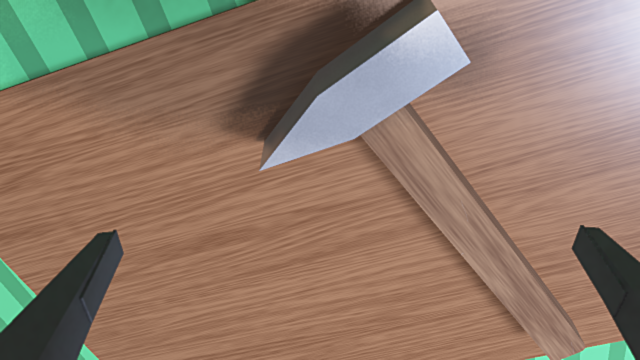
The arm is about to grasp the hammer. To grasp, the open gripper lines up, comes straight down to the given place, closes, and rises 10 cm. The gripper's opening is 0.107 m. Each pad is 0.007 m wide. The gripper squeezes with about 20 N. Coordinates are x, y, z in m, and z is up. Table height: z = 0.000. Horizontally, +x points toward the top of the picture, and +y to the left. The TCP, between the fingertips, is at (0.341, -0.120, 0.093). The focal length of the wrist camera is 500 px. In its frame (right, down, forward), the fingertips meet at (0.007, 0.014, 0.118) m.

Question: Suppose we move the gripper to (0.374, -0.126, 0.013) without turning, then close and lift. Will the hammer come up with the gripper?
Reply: No.

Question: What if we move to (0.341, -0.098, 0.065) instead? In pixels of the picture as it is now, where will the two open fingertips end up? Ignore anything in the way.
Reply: (74, 173) and (455, 169)

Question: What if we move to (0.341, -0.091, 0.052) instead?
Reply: (68, 149) and (422, 145)

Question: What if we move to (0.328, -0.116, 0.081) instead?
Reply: (132, 247) and (529, 243)

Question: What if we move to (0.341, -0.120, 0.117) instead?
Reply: (80, 325) and (627, 319)
